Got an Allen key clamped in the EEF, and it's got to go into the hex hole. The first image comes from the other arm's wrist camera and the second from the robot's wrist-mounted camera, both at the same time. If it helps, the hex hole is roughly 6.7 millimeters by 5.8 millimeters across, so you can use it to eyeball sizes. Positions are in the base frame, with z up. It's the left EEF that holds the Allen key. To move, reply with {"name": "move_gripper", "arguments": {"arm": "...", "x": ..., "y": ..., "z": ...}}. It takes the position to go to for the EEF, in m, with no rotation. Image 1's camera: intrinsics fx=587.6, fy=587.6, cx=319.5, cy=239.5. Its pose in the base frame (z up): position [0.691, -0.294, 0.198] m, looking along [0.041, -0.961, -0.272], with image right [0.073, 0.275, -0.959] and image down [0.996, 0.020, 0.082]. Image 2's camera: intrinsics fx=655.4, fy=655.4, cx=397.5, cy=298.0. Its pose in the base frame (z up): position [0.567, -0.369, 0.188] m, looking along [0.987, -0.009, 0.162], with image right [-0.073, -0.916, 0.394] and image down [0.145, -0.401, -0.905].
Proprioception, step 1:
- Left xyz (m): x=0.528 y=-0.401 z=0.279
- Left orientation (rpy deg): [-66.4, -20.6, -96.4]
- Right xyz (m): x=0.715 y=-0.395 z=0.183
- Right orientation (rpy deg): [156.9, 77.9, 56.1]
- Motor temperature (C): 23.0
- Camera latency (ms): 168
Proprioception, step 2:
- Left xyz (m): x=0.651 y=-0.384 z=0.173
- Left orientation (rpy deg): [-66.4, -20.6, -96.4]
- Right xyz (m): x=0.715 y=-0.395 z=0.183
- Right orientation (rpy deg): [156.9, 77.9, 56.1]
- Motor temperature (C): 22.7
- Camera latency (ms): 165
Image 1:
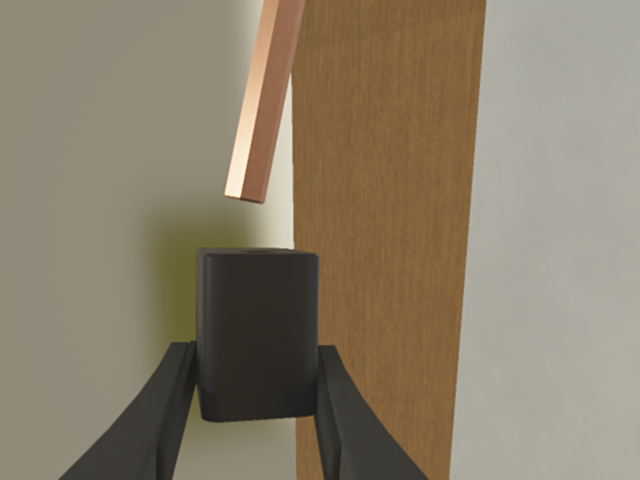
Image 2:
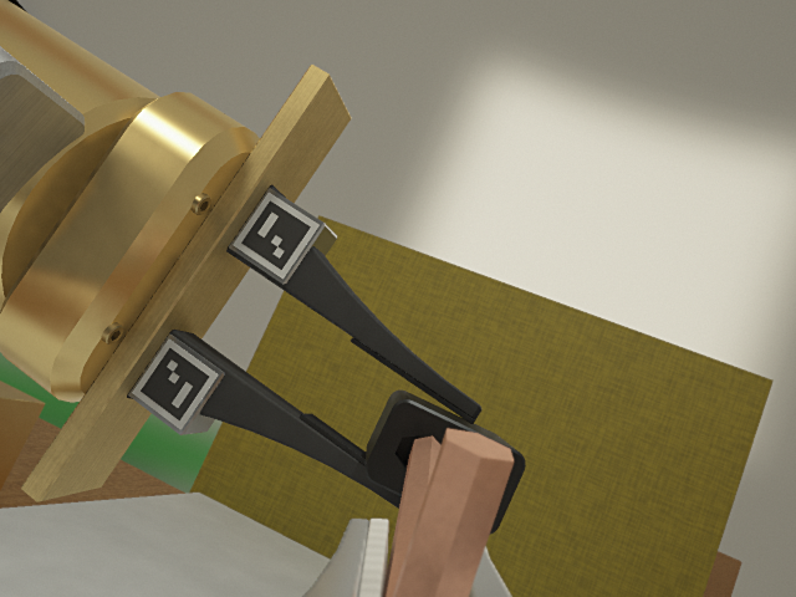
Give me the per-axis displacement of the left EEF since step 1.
x=0.123 y=0.017 z=-0.106
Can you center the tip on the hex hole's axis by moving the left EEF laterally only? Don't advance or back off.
{"name": "move_gripper", "arguments": {"arm": "left", "x": 0.651, "y": -0.382, "z": 0.171}}
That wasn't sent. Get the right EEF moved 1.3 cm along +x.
{"name": "move_gripper", "arguments": {"arm": "right", "x": 0.728, "y": -0.395, "z": 0.183}}
